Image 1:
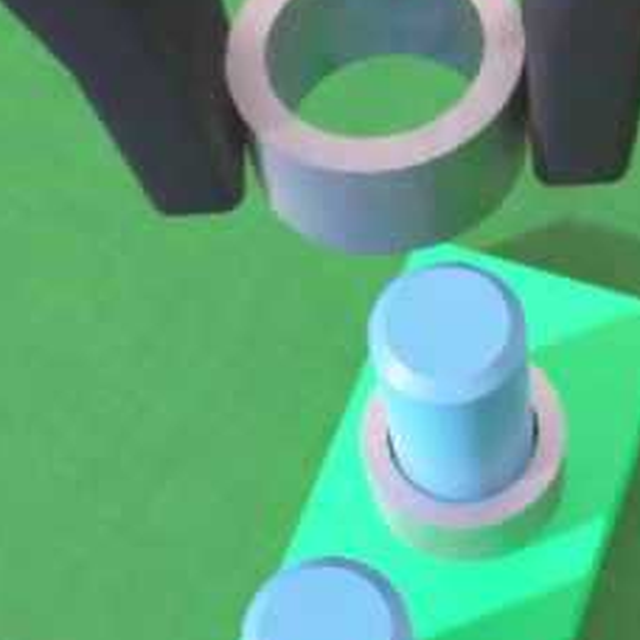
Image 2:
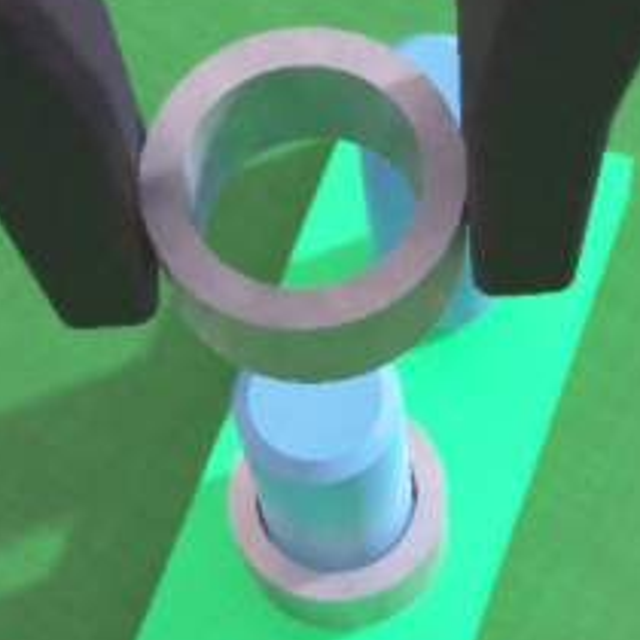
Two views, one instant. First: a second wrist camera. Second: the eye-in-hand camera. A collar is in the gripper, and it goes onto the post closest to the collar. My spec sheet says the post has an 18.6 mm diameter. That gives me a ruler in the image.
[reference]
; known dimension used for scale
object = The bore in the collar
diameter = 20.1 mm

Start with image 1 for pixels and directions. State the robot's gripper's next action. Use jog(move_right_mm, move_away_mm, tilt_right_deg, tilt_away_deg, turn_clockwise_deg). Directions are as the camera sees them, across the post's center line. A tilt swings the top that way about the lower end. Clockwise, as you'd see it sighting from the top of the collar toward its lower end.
jog(2.8, -1.3, 0, -4, 0)
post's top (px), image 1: [446, 323]
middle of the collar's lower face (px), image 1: [389, 137]
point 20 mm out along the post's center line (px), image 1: [434, 240]
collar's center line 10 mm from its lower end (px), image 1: [378, 74]
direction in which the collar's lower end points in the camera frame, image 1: [0.08, 0.48, 0.87]
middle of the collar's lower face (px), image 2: [314, 241]
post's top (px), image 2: [315, 396]
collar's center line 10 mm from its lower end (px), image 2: [306, 195]
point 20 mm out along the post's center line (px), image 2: [299, 321]
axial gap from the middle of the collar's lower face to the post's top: 3.95 cm
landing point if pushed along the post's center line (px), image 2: [343, 403]
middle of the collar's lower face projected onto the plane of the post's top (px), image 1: [421, 317]
